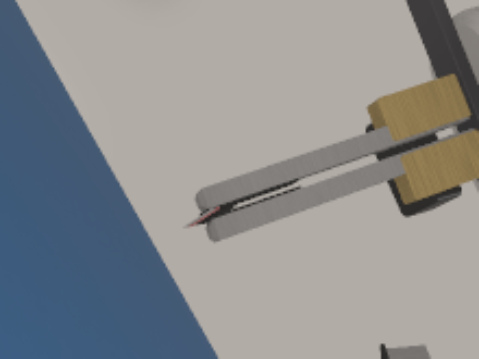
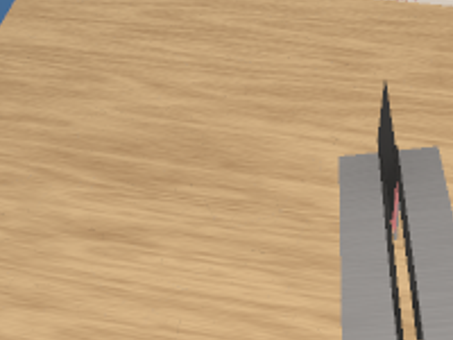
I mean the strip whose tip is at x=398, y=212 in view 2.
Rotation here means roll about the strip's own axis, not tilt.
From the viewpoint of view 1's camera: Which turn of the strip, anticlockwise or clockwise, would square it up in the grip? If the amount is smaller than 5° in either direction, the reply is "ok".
clockwise
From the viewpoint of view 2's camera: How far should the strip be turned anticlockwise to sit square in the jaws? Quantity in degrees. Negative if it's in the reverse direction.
11.5
